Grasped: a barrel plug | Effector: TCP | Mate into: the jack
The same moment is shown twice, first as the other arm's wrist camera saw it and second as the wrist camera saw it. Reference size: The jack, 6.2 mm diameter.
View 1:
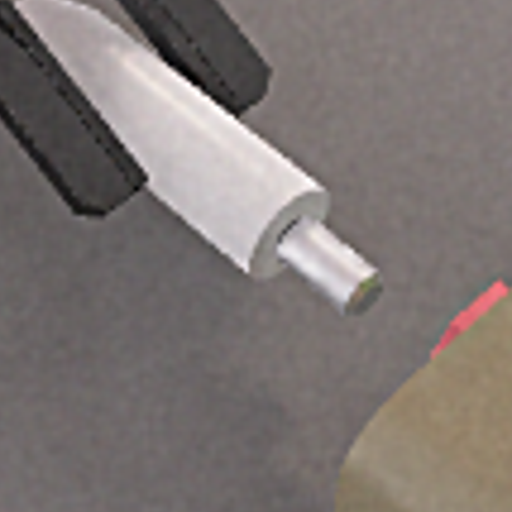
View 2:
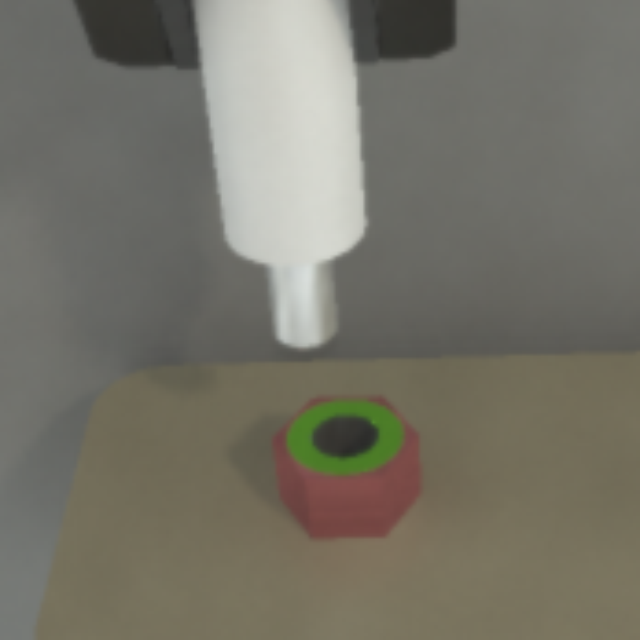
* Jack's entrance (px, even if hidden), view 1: (467, 334)
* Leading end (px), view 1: (369, 299)
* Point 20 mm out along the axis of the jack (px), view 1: (316, 213)
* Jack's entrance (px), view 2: (345, 436)
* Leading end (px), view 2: (306, 335)
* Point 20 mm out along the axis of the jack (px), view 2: (329, 248)
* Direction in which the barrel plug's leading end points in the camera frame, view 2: [0.02, 0.75, 0.66]
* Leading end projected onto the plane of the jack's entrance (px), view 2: (315, 423)
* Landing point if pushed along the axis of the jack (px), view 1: (445, 362)
